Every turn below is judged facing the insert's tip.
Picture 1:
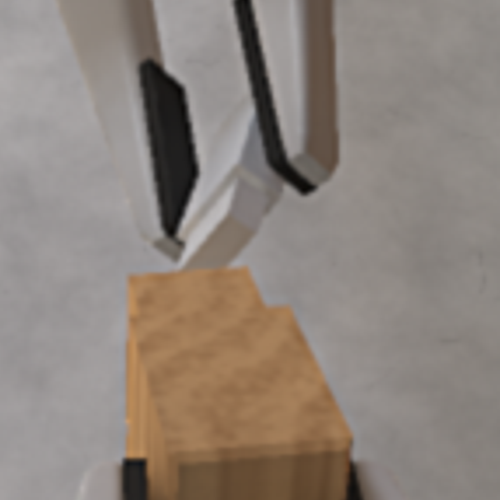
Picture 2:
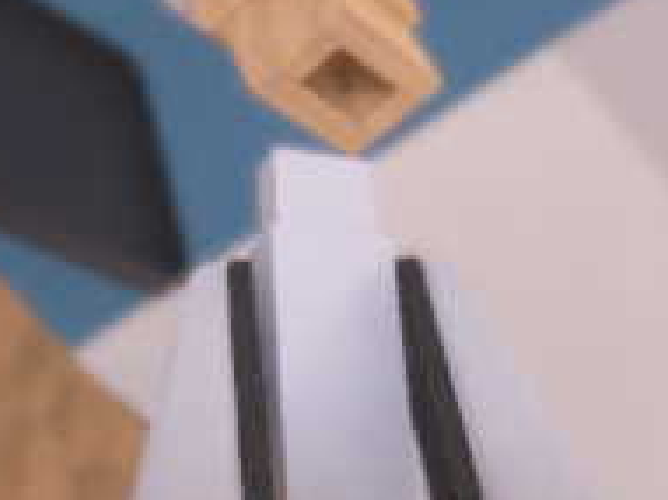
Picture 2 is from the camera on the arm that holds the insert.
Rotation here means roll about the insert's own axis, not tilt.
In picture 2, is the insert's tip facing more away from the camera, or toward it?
away
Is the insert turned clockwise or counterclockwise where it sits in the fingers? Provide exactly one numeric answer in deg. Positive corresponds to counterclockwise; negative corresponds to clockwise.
18
